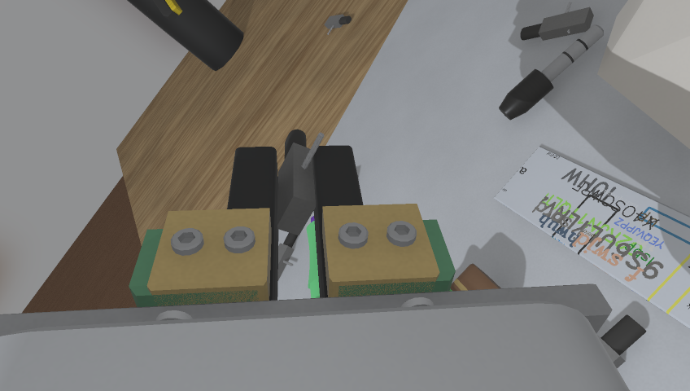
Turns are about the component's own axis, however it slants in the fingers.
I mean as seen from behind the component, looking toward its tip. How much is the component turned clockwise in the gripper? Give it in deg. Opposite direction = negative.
25
